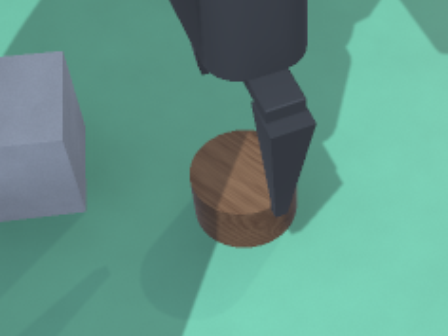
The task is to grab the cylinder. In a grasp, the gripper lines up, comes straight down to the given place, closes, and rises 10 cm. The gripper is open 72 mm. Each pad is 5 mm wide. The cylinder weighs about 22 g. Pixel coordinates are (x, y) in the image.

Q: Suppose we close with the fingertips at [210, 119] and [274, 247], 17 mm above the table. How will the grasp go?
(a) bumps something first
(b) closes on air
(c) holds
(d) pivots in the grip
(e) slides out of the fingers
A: c
